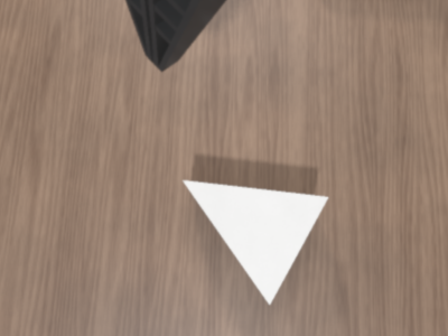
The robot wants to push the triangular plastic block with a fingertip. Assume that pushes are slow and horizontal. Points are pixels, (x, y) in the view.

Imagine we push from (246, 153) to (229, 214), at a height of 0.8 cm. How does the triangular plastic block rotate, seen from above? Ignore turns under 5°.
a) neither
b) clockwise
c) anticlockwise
c

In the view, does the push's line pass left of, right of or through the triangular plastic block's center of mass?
Left of it

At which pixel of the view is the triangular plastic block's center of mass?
(257, 226)

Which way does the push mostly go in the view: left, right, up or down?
down
